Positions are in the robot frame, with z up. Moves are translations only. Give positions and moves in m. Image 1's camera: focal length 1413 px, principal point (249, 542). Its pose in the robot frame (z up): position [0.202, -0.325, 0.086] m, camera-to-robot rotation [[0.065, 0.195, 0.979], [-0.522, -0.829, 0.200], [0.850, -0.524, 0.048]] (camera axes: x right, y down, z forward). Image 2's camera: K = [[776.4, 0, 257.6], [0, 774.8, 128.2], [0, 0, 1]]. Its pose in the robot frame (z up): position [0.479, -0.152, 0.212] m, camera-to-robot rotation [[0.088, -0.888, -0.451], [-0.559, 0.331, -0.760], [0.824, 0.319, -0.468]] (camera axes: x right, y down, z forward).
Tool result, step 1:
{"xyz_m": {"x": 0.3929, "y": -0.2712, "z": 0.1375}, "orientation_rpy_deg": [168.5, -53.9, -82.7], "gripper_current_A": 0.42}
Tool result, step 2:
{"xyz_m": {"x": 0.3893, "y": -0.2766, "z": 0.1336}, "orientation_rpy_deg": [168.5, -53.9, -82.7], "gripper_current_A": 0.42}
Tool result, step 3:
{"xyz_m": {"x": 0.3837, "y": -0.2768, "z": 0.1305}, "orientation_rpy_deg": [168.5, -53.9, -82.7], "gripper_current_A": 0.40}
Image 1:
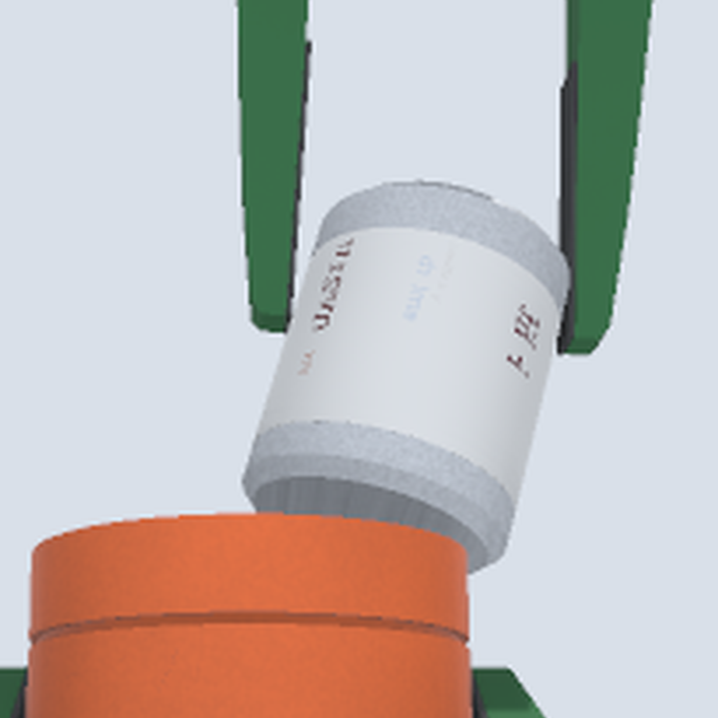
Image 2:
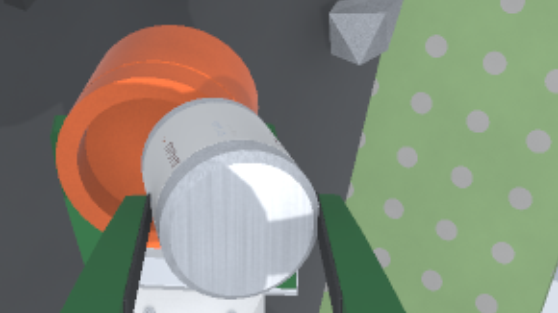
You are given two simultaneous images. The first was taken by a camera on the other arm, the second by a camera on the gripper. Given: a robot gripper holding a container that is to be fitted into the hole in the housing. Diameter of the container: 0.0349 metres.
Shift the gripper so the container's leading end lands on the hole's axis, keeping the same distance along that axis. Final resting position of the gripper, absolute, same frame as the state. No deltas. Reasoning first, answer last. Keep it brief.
Now at {"x": 0.3837, "y": -0.2768, "z": 0.1305}
Move by {"x": -0.0070, "y": 0.0078, "z": -0.0127}
x: 0.3837 - 0.0070 = 0.3767
y: -0.2768 + 0.0078 = -0.2690
z: 0.1305 - 0.0127 = 0.1178
Final answer: {"x": 0.3767, "y": -0.2690, "z": 0.1178}
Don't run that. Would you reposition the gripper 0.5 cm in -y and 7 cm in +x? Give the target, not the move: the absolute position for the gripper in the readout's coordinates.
{"x": 0.4537, "y": -0.2818, "z": 0.1305}
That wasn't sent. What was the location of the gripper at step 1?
{"x": 0.3929, "y": -0.2712, "z": 0.1375}
